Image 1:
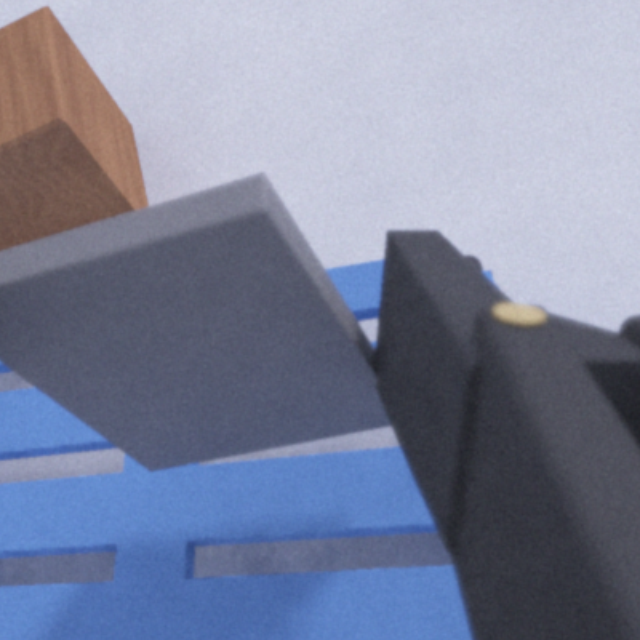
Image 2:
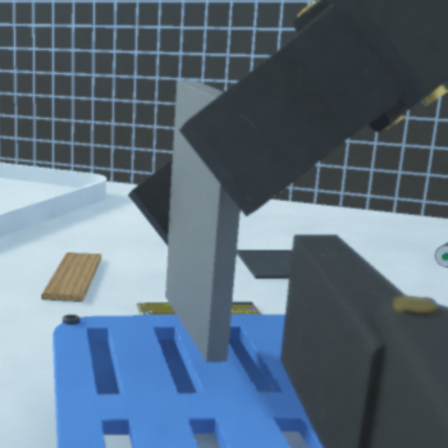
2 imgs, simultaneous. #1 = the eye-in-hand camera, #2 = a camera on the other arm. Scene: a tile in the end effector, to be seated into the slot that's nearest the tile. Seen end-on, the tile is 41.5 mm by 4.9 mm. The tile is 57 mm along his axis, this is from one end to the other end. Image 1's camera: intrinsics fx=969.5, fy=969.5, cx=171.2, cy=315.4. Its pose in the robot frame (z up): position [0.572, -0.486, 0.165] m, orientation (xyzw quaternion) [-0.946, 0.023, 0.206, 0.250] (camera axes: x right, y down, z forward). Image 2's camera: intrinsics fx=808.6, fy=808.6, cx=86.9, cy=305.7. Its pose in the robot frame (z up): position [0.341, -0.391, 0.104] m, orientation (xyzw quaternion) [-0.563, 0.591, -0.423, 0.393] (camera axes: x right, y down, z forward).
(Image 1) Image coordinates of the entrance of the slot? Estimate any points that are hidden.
(313, 436)
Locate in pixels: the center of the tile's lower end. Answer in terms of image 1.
(271, 434)
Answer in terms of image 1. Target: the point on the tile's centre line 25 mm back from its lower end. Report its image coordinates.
(205, 367)
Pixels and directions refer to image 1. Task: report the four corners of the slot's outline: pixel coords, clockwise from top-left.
(192, 432), (446, 404), (449, 440), (190, 465)
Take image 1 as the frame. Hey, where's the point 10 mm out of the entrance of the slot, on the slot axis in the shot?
(294, 412)
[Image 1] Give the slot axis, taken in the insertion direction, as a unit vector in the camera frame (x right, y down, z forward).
[0.40, 0.46, 0.79]
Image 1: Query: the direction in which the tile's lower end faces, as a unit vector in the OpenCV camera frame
[0.43, 0.46, 0.78]
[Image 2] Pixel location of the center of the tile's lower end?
(193, 326)
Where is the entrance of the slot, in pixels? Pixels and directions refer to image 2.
(176, 356)
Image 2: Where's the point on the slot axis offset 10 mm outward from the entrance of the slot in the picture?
(178, 320)
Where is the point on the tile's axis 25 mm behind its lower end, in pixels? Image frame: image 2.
(200, 230)
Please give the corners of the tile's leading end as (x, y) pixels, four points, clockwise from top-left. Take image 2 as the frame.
(165, 297), (182, 297), (227, 362), (206, 362)
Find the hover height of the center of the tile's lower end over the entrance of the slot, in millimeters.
9.7 mm
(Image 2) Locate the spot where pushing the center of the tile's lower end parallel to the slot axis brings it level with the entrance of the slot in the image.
(191, 362)
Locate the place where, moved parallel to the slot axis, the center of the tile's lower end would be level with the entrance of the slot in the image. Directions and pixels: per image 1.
(290, 456)
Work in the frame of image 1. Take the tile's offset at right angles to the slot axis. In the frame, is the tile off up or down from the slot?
down
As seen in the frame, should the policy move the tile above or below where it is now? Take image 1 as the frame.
Above
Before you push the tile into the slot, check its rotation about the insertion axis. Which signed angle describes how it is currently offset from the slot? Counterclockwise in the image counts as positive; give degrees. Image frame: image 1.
+4°
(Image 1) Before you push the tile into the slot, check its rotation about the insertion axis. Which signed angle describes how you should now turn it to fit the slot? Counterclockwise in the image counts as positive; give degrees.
-4°
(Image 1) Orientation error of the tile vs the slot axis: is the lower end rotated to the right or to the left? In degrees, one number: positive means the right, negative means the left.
2
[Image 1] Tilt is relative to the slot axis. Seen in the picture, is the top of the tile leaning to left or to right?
left
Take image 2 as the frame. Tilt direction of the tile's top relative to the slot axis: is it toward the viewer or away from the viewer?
toward
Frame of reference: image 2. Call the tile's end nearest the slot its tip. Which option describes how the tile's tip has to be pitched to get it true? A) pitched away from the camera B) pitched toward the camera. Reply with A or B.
B
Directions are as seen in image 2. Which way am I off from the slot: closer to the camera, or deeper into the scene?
Closer to the camera.
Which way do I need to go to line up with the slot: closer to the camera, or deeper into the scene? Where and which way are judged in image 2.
Deeper into the scene.
